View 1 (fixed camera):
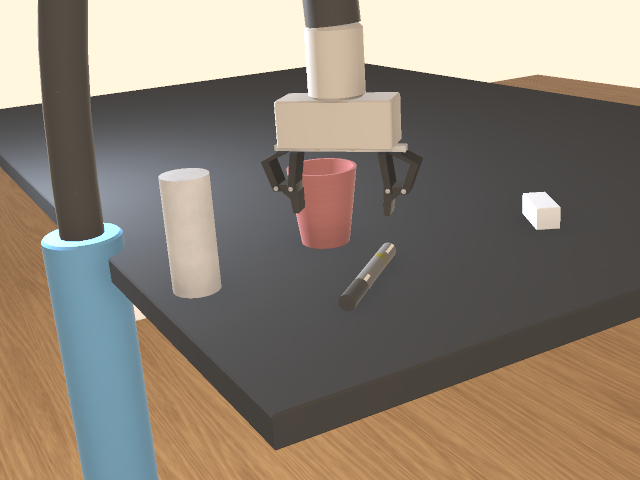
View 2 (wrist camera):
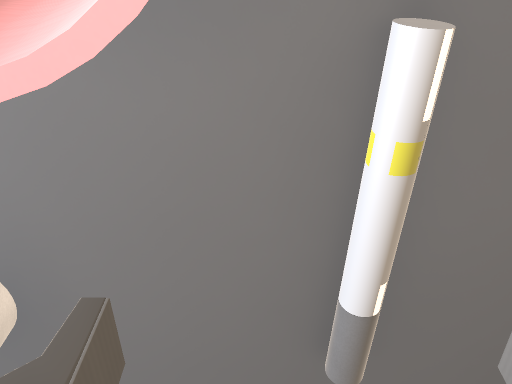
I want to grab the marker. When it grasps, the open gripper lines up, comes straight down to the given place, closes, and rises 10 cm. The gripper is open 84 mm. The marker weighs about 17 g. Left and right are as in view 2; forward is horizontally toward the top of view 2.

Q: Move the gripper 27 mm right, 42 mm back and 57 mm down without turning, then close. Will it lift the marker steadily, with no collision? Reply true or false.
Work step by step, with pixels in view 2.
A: Open fingertips: (252, 292) and (478, 294)
Their height above the table: 8 mm
Way in: clear.
The fingers overlap it by 8 mm from their tips.
Width at the pads: 16 mm
Once gripped, the pads press on it about 5° from head-on.
Weight: about 17 g
Center of mass: (374, 238), 26 mm horizontally from the middle of where it's gripped
The pads can hold that.
Answer: true
